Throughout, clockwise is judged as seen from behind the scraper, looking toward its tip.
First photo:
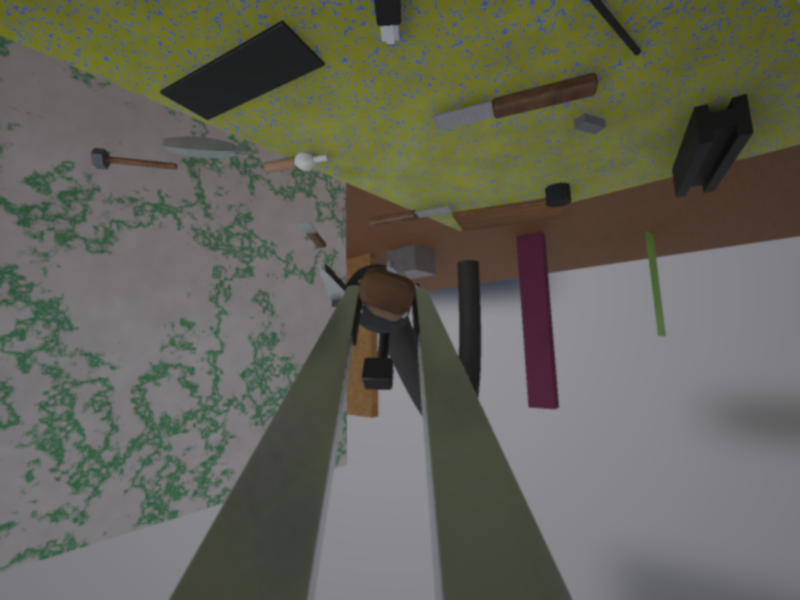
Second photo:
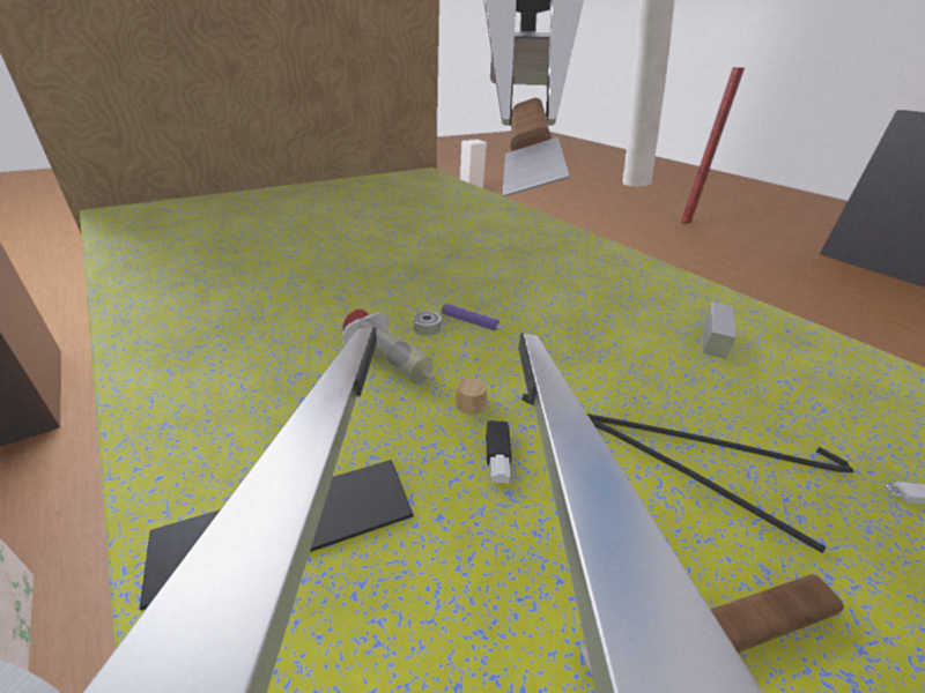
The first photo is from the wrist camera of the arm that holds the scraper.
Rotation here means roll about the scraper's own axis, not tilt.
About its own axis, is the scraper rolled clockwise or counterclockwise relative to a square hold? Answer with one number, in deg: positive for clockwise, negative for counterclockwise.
18
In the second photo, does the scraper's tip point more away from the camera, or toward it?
Toward
